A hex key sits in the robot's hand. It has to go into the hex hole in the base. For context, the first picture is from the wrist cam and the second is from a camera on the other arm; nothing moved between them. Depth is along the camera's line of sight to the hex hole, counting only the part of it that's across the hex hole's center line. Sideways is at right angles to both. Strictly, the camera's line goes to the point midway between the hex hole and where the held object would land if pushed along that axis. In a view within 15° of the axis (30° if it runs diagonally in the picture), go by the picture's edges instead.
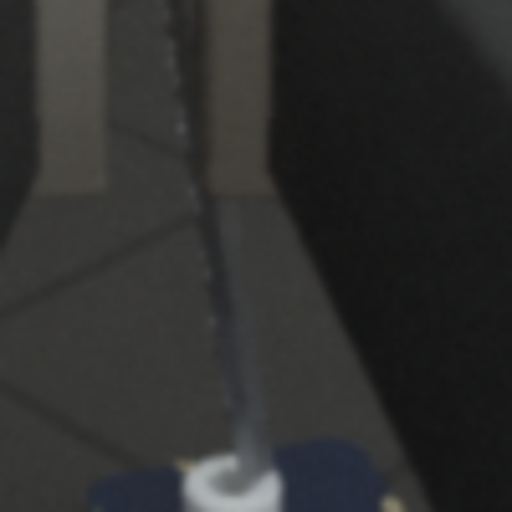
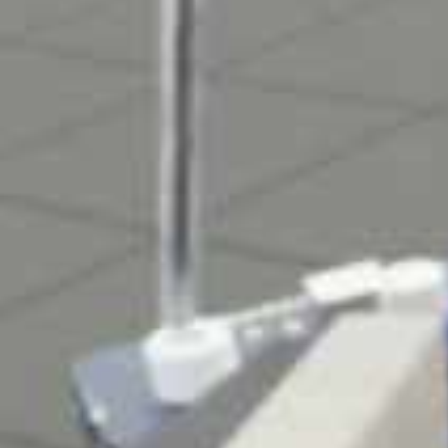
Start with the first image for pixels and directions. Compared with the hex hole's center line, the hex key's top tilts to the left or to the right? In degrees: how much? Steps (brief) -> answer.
Tip at (254, 468)
30 mm back along its center line: (213, 192)
If it were straight, that would be at (263, 133)
The difference has a component of 48.6 px to the left
At about 14.24 px/mm, that's 48.6 / 14.24 = 3.4 mm
Its top leans asin(3.4 / 30) = 7° that way, so its tip points to the right
Final answer: left, 7°

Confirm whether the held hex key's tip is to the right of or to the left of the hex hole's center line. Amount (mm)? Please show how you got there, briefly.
Tip at (254, 468), hex hole at (231, 481)
Gap along the axis ≈ 0.7 mm
Pushed straight in, it lands at (254, 475)
Its miss has a component of 22.7 px to the right
Scale that way ≈ 12.92 px/mm
Offset = 22.7 / 12.92 = 1.8 mm
Final answer: right, 1.8 mm

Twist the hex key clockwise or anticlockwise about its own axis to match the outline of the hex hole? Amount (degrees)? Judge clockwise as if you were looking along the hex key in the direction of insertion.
Can't tell exactly from this view: somewhere between 11° clockwise and 19° anticlockwise. I'd look again from closer, or from another side.

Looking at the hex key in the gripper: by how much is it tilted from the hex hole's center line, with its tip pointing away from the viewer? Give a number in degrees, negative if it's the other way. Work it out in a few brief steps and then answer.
If it were straight, the hex key would be seen about 53° from end-on
It's seen about 40° from end-on
Its top leans 53 - 40 = 13° toward the viewer, so its tip points away from the viewer
Final answer: 13

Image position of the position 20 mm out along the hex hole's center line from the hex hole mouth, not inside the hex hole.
(236, 265)

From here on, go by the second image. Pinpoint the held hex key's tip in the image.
(177, 323)

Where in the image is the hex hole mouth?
(186, 337)

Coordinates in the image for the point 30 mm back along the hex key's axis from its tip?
(182, 17)

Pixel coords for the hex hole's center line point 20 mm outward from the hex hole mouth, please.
(137, 128)

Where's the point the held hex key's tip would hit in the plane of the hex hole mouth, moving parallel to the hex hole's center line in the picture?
(179, 330)
